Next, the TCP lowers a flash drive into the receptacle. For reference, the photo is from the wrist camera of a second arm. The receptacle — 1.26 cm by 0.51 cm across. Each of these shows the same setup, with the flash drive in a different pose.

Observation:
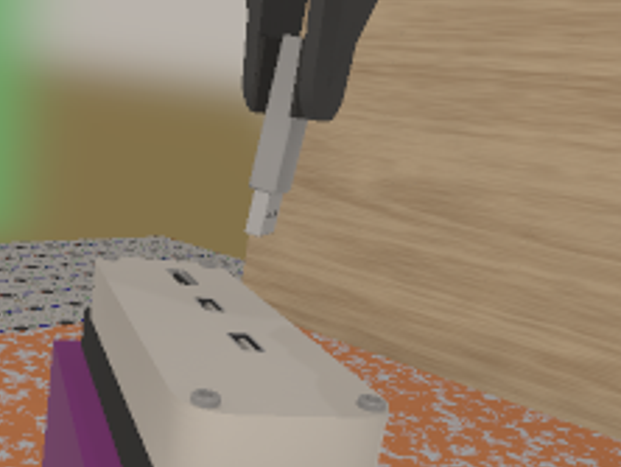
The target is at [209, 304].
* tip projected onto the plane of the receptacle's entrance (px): [247, 307]

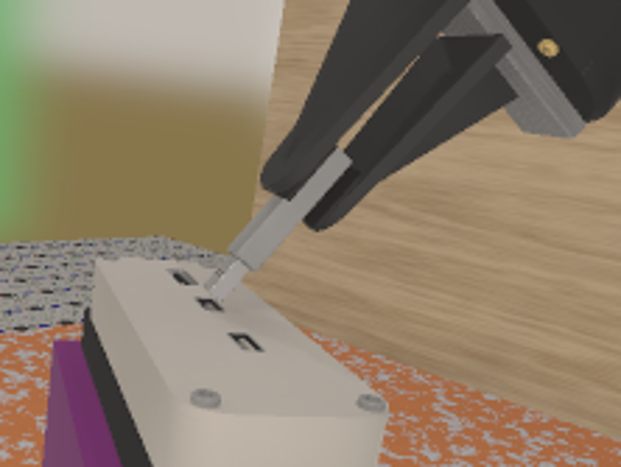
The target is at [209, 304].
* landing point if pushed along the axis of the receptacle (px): [209, 306]

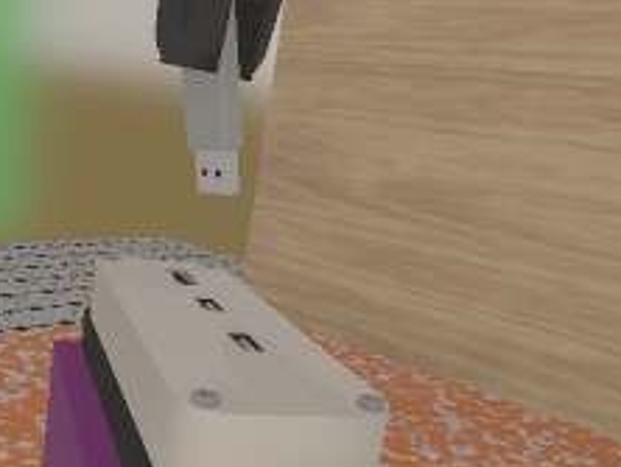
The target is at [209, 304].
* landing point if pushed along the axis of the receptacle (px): [203, 297]

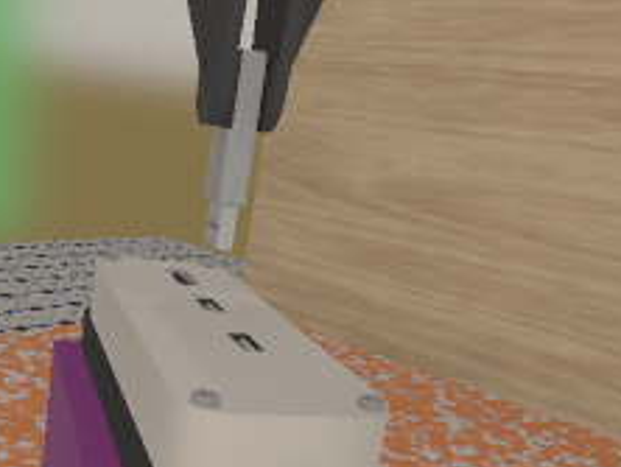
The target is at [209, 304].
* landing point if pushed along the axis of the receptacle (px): [209, 304]

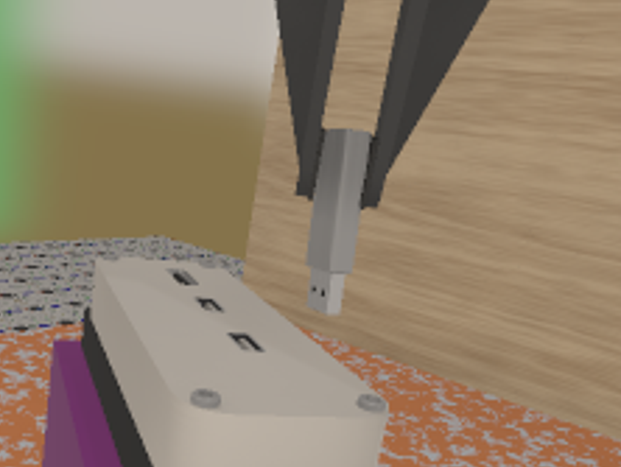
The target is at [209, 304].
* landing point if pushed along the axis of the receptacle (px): [322, 312]

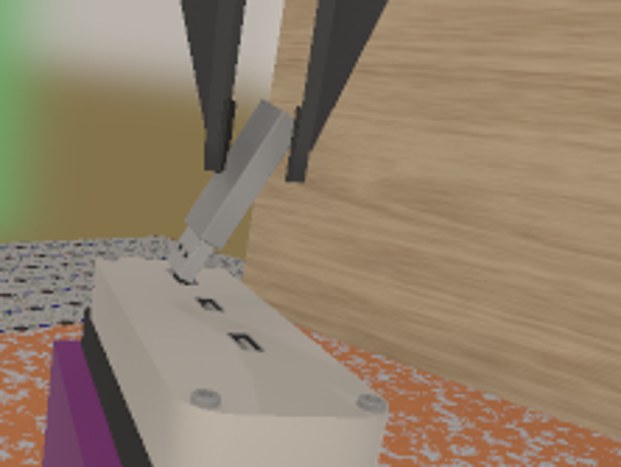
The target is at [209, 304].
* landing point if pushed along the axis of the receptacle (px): [175, 298]

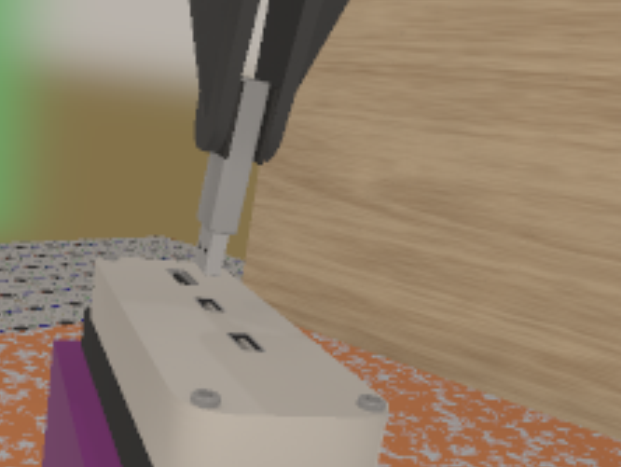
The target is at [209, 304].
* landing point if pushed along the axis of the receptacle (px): [201, 305]

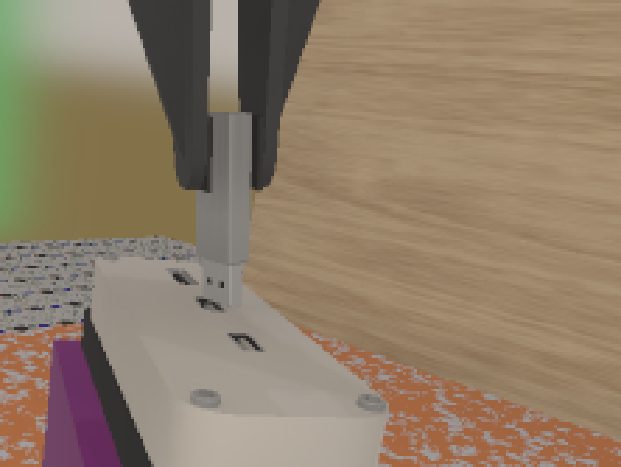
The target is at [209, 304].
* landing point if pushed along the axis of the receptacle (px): [220, 306]
